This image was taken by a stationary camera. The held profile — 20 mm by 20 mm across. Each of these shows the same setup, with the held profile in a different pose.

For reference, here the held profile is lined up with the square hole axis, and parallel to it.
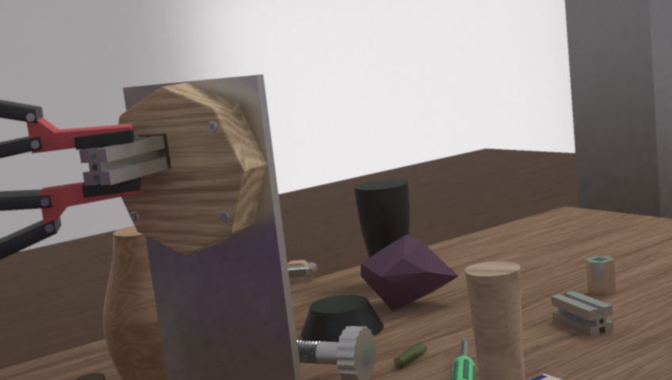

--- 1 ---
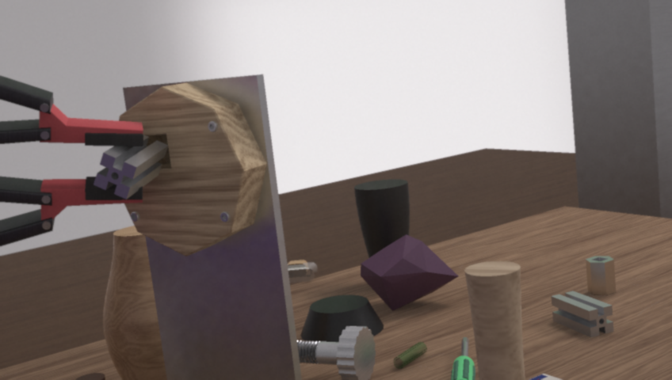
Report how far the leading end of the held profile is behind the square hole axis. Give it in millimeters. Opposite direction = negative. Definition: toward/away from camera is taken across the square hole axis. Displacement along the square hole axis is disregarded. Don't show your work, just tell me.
1.8
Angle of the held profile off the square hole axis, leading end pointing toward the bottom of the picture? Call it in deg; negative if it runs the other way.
-9.0
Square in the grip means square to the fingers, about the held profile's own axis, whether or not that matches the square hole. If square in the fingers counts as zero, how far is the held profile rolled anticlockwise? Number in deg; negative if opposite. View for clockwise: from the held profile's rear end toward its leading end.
-18.1
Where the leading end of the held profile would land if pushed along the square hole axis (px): (152, 152)

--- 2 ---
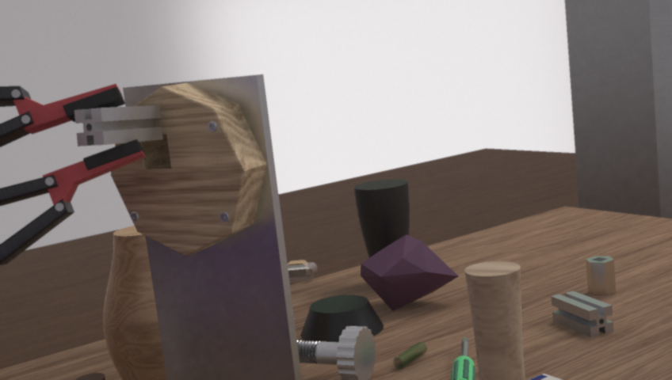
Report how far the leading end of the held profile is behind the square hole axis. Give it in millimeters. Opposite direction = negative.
-3.0
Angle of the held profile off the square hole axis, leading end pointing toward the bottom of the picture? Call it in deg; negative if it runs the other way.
5.2
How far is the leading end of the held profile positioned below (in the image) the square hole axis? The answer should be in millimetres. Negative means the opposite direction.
-17.6
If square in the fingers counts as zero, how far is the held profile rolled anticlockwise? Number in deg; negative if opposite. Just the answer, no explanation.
-16.5
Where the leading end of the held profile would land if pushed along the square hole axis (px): (151, 122)

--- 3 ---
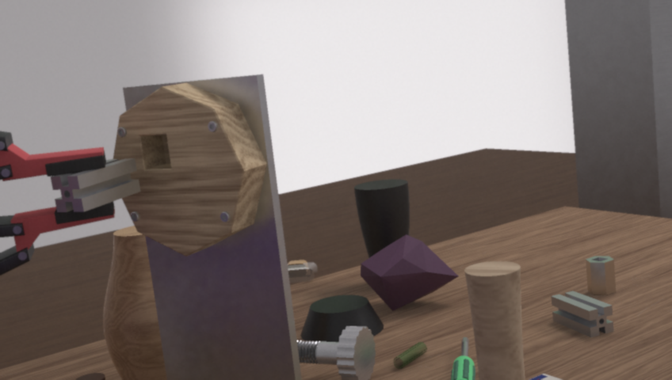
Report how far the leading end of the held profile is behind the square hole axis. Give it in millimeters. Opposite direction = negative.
14.5
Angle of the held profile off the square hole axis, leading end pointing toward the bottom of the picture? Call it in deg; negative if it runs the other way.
-2.0
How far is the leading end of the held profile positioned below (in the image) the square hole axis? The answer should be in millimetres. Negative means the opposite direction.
8.7
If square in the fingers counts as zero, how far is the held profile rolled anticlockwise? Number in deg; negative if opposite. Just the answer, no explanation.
0.0
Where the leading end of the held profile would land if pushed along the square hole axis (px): (141, 170)

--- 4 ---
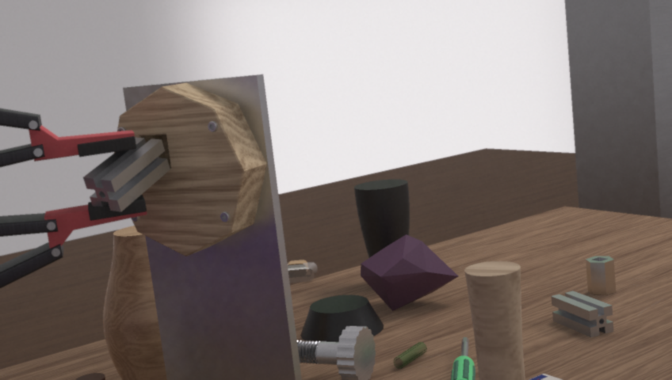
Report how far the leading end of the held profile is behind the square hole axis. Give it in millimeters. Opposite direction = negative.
-1.9
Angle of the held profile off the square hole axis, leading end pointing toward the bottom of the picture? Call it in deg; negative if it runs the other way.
-18.7
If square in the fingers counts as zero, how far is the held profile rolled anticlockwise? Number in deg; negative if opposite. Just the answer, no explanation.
-7.9
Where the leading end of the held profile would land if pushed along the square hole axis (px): (157, 152)

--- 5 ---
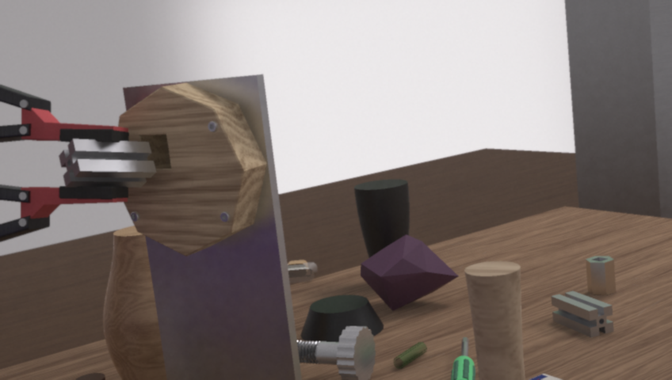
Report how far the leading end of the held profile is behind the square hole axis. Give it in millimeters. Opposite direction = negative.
4.3
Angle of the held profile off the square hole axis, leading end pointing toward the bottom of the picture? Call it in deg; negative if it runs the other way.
14.0
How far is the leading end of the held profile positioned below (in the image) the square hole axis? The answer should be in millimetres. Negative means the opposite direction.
5.7
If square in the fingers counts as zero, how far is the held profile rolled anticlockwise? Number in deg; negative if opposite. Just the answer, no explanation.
27.3
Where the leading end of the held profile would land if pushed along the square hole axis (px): (152, 162)

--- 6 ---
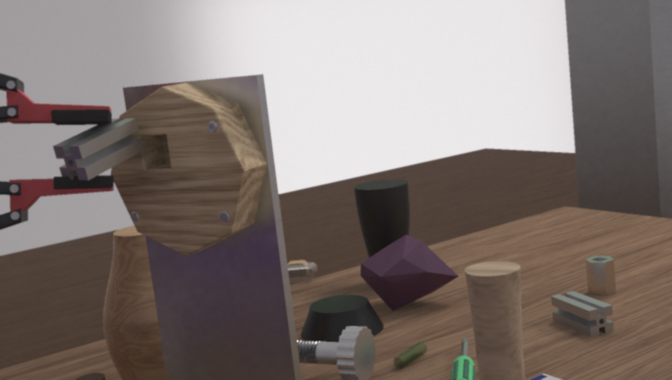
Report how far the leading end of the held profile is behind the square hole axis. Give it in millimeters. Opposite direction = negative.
12.1
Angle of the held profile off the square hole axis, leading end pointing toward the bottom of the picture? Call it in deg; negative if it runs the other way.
-10.9
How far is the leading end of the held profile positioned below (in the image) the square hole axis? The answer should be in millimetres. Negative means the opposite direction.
-14.1
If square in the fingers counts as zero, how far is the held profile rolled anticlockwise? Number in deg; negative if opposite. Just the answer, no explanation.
-2.6
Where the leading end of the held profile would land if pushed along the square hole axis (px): (134, 132)

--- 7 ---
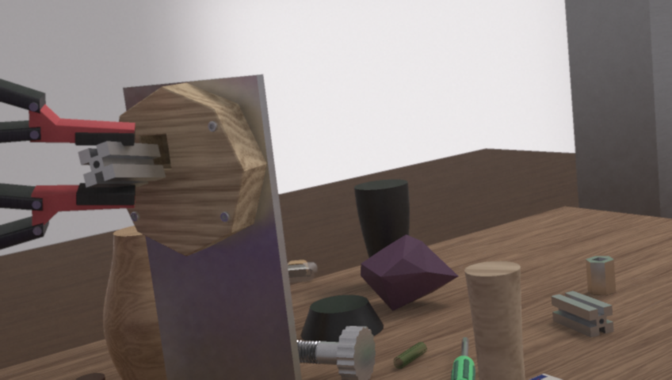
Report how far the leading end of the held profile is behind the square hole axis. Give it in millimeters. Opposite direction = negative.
-1.1
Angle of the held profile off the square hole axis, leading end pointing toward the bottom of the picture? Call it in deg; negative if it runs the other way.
9.5
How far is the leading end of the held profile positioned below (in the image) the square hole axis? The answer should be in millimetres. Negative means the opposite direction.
6.6
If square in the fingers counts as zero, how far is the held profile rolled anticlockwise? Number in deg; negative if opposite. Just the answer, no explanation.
23.5
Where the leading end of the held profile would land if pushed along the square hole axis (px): (159, 162)
